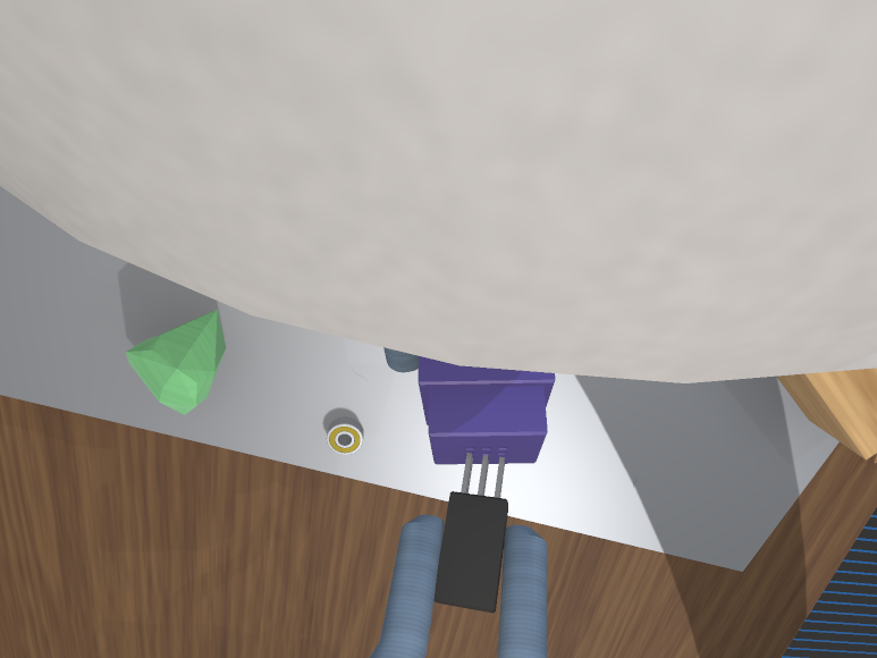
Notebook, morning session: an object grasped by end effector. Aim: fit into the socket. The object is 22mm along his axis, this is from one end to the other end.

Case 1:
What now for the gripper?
Swing the object's back end 10 degrees right, pivoting on its tip. Roll it 5 degrees clockwise, as seen from its back end. Move the object 1.5 mm closer to the camera. Then guide it straight in.

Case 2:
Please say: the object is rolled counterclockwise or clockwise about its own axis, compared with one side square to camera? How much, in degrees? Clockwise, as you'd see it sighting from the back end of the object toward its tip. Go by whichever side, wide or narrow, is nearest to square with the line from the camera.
Counterclockwise, 5 degrees
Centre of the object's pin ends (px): [486, 458]
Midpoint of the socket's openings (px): [486, 451]
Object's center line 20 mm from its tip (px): [467, 590]
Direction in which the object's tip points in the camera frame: [0.17, -0.91, 0.37]
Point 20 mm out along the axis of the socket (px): [490, 586]

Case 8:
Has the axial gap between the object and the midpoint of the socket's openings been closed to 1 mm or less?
Yes
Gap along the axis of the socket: 0.7 mm
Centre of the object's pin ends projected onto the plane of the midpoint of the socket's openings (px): [486, 453]
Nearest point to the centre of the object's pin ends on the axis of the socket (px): [486, 455]
